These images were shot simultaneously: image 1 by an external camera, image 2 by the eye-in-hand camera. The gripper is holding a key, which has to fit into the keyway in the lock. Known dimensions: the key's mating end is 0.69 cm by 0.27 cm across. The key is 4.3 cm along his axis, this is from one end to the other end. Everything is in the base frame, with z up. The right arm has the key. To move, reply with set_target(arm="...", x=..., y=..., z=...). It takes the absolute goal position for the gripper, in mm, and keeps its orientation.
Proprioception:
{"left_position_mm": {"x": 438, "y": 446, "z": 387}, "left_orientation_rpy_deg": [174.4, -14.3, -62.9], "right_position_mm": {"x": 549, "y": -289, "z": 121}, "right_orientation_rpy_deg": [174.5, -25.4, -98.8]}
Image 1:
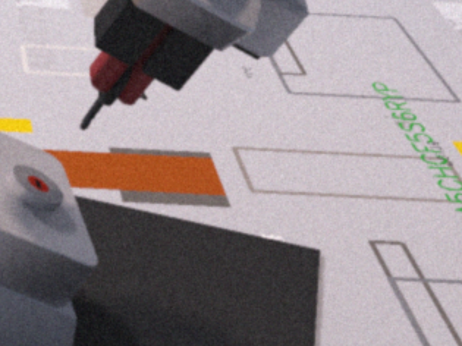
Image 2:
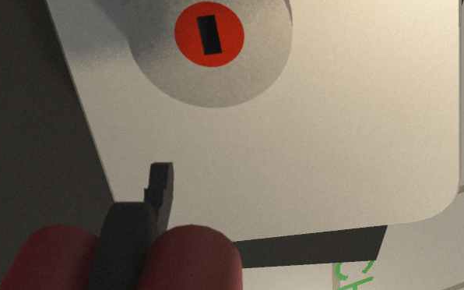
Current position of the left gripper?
{"x": 438, "y": 446, "z": 387}

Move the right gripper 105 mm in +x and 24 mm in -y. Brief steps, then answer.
Now at {"x": 549, "y": -289, "z": 121}
Move by {"x": 105, "y": -24, "z": 0}
x: 549 + 105 = 654
y: -289 - 24 = -313
z: 121 + 0 = 121
=> set_target(arm="right", x=654, y=-313, z=121)
